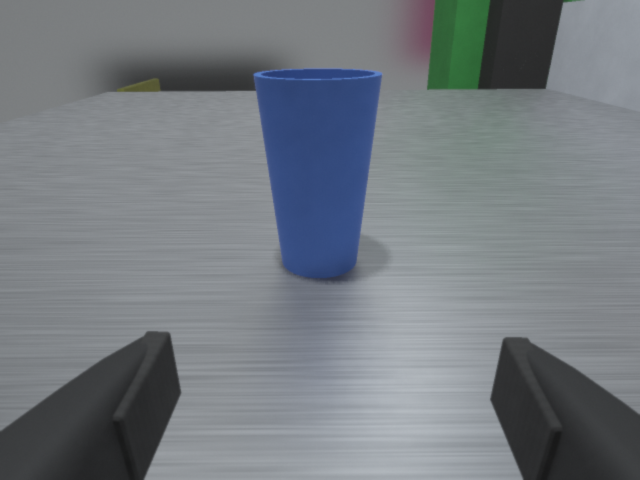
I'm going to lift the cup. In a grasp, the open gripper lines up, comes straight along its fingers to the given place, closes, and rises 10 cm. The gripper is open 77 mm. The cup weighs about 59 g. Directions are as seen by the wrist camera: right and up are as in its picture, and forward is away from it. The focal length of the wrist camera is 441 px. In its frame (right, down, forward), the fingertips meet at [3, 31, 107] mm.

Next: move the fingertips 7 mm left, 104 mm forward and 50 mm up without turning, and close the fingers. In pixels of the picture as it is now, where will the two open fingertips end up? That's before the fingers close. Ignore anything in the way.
[232, 199] and [393, 200]

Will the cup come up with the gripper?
No

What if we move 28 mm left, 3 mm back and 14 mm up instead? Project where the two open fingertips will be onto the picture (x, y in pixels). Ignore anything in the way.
[53, 309] and [379, 314]

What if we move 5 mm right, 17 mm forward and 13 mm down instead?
[213, 390] and [487, 396]
